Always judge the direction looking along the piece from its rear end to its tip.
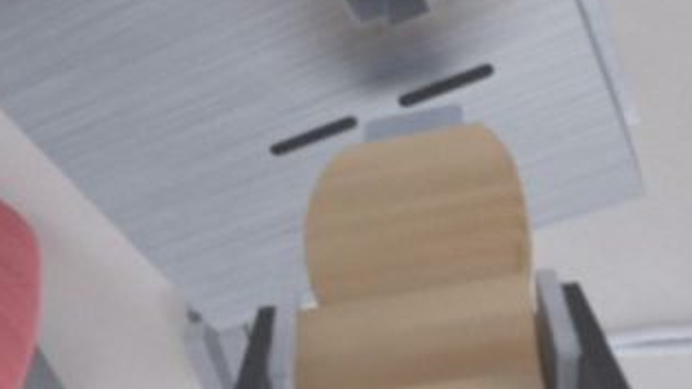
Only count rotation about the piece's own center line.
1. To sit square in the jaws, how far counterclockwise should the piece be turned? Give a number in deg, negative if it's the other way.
-9
